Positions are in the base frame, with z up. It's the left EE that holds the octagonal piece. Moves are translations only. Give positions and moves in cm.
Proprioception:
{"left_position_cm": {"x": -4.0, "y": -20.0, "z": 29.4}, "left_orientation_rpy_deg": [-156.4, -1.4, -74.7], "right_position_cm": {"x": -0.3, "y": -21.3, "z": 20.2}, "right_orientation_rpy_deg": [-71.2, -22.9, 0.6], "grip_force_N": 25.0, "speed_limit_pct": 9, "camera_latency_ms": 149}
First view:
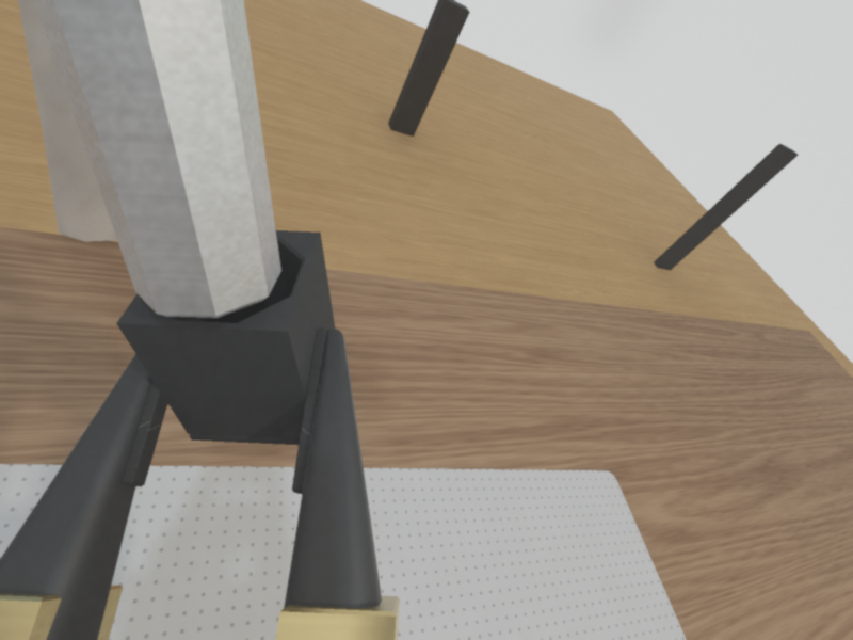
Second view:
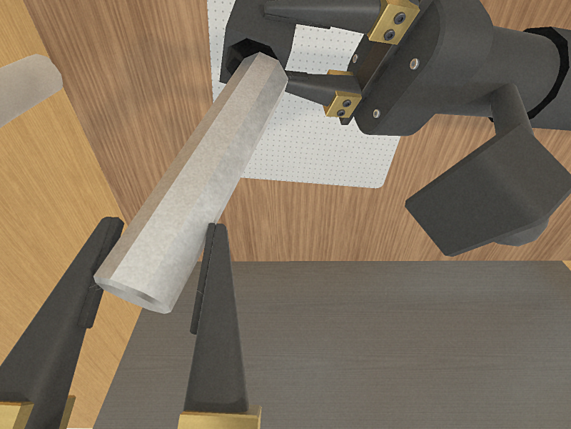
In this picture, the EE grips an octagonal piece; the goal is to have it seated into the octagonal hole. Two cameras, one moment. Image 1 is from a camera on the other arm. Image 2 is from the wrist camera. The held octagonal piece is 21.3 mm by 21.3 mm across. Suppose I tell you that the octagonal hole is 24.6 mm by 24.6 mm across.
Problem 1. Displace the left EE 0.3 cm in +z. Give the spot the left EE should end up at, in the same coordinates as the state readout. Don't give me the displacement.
{"x": -4.0, "y": -20.0, "z": 29.7}
